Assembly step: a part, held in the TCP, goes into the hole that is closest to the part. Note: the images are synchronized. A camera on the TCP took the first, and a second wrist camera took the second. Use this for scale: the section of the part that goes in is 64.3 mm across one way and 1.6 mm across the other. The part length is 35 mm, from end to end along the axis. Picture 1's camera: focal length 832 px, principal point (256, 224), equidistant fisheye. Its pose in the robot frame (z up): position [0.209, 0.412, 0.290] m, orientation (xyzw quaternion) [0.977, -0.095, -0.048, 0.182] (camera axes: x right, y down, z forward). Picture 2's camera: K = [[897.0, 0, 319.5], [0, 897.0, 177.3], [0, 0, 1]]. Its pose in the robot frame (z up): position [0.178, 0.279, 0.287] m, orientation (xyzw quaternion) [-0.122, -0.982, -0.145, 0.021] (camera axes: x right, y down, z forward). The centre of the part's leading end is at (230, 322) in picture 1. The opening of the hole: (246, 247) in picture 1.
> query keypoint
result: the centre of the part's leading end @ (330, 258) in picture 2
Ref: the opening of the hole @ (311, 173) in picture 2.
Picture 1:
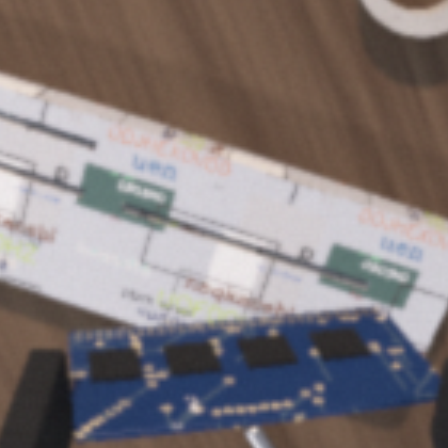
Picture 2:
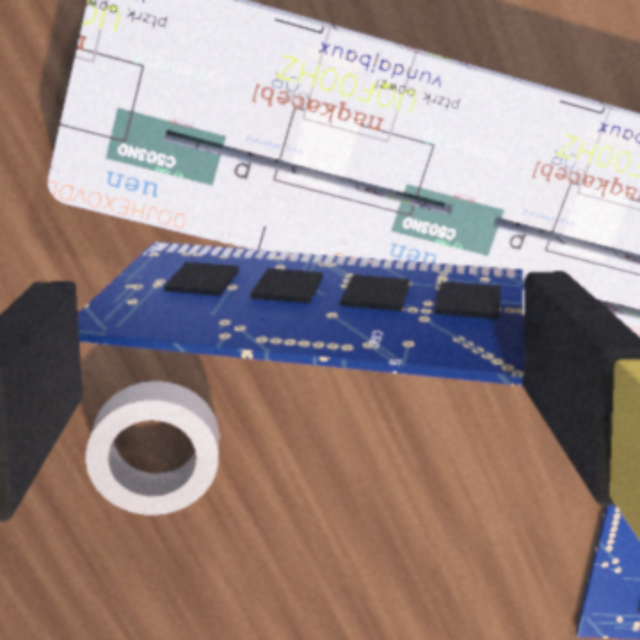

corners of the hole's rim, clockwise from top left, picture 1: (125, 202), (369, 282), (365, 290), (122, 211)
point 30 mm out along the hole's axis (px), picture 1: (237, 301)
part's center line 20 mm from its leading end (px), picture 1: (252, 373)
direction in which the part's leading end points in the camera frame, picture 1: [-0.23, -0.35, 0.91]
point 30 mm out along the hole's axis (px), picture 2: (322, 218)
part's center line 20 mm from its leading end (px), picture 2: (304, 308)
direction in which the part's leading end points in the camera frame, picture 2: [0.21, -0.29, 0.93]
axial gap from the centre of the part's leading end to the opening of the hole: 44 mm
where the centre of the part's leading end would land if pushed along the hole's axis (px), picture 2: (313, 184)
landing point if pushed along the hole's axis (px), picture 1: (245, 238)

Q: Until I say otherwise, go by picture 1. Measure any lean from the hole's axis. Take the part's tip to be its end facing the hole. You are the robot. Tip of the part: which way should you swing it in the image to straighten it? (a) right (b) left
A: a

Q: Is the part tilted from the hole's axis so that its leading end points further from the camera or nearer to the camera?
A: further

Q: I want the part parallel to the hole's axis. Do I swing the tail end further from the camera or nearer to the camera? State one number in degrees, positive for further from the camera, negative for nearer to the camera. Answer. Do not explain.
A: +3

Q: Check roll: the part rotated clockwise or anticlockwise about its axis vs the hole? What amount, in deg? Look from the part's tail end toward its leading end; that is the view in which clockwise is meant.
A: 17° anticlockwise

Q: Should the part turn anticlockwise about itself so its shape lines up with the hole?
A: no

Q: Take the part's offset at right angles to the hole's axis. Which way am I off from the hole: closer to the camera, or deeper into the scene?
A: Closer to the camera.

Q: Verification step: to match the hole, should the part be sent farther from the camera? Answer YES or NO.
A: YES
